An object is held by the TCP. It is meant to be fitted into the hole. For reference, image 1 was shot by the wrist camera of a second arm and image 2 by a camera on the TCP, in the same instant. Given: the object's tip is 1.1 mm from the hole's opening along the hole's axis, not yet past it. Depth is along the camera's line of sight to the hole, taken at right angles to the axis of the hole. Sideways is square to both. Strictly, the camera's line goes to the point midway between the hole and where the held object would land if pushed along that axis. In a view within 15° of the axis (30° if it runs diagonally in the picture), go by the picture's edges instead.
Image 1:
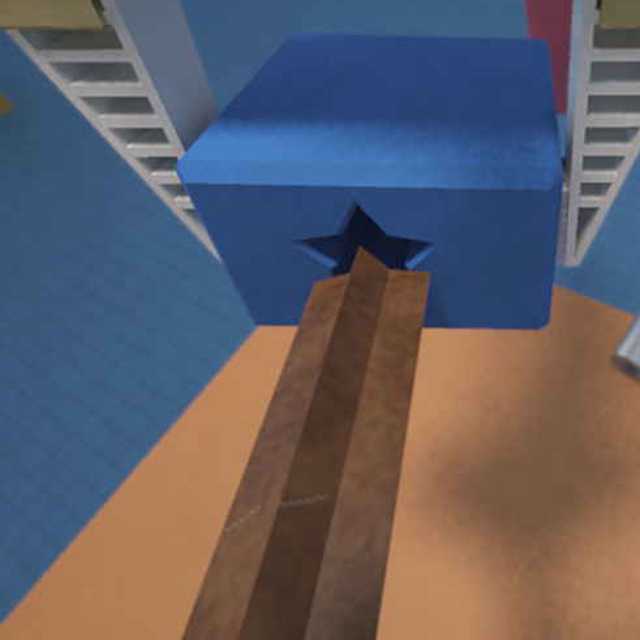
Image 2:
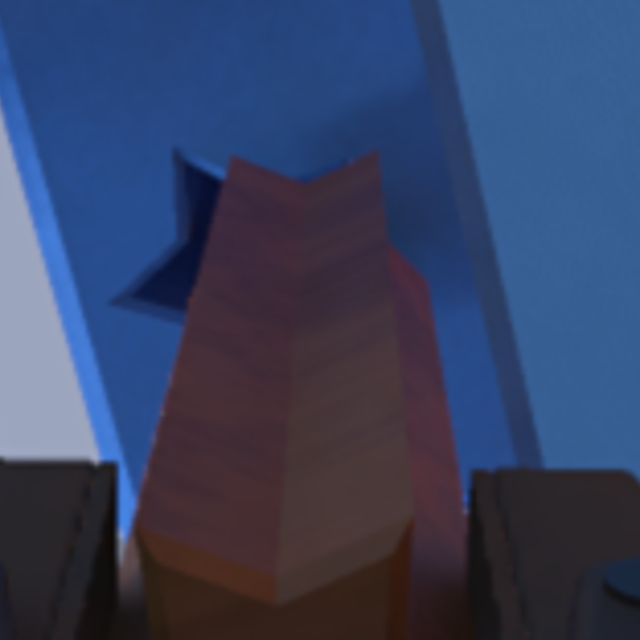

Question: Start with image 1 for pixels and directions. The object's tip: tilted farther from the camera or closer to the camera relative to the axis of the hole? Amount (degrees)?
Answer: Farther, 1°

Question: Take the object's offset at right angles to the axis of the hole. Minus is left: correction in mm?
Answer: -2.7 mm

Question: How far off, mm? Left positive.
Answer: -2.7 mm

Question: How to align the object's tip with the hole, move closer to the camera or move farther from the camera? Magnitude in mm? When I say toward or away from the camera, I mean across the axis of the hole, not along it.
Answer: Closer, 4.2 mm

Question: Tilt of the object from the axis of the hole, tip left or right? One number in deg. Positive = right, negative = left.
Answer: -1

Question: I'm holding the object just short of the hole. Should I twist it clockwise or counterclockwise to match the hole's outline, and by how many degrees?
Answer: Clockwise, 7 degrees.

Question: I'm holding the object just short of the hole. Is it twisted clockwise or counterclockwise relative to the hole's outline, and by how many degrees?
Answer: Counterclockwise, 7 degrees.

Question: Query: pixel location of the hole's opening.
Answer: [368, 260]

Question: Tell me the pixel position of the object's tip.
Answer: [378, 286]

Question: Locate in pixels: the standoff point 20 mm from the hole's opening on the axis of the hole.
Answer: [335, 364]

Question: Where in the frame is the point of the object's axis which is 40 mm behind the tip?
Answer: [313, 553]

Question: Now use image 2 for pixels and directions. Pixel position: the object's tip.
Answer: [309, 247]

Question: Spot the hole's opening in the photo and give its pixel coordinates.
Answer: [254, 270]

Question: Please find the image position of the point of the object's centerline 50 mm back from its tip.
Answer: [298, 433]

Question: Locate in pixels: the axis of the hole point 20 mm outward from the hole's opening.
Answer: [246, 338]

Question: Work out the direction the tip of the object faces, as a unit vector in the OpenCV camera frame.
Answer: [-0.01, -0.25, 0.97]

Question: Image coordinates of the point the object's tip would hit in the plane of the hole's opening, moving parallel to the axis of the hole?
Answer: [309, 244]

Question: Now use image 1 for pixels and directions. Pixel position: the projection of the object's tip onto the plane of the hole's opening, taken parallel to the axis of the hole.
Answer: [380, 281]

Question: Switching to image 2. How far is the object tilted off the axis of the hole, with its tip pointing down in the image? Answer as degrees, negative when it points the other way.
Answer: 1
